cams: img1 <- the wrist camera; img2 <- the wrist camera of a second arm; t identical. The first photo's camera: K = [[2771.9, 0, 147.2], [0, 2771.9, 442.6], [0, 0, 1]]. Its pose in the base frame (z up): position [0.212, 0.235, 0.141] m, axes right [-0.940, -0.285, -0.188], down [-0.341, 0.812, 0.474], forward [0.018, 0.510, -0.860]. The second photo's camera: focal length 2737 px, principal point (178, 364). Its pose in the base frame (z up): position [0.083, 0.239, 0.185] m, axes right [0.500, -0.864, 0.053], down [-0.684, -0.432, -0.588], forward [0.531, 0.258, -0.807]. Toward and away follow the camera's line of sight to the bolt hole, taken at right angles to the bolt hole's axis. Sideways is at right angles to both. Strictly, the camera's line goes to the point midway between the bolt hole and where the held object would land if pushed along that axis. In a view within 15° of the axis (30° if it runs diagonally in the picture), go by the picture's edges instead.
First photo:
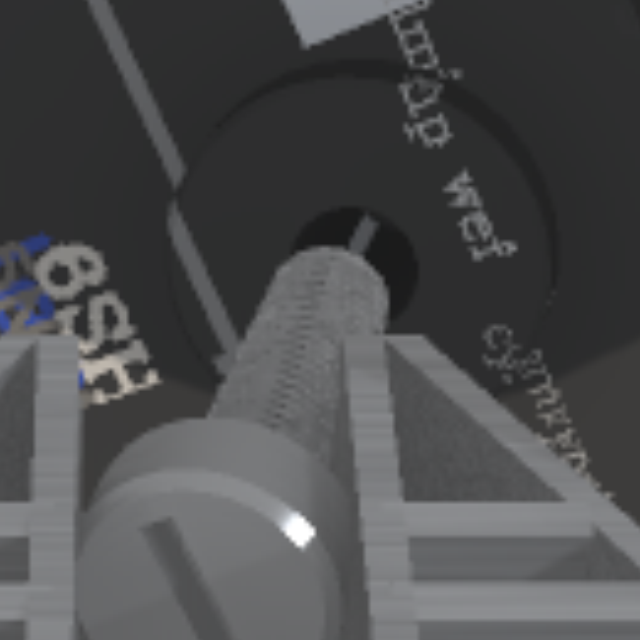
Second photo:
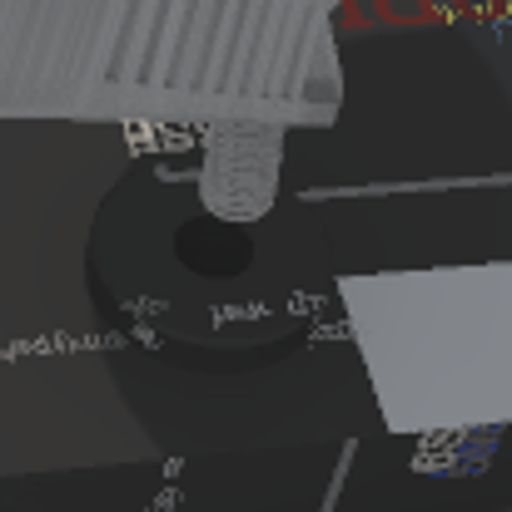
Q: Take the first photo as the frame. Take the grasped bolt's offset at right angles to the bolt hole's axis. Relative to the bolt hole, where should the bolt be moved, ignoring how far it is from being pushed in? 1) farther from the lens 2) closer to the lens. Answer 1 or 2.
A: 1
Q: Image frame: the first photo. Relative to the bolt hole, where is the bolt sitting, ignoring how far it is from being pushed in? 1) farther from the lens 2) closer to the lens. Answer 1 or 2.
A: 2
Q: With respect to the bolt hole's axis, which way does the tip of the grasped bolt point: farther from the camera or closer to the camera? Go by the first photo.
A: closer
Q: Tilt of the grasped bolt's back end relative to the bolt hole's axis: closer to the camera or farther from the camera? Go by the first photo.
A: farther
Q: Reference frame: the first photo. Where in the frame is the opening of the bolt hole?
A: (353, 269)
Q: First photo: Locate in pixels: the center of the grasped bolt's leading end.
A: (330, 300)
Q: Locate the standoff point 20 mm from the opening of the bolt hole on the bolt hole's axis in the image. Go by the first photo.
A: (276, 415)
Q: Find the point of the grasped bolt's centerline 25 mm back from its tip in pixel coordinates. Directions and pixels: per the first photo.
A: (219, 553)
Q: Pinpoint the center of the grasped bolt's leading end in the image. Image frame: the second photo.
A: (237, 195)
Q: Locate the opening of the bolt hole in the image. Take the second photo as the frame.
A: (213, 246)
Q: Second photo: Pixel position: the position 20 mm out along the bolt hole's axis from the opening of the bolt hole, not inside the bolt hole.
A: (259, 77)
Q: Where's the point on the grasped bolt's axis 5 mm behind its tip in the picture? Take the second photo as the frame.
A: (243, 152)
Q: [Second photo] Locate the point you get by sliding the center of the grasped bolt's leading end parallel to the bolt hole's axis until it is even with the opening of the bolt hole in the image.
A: (222, 249)
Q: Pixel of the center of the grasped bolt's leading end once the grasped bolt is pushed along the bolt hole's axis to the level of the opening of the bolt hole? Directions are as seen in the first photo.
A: (353, 256)
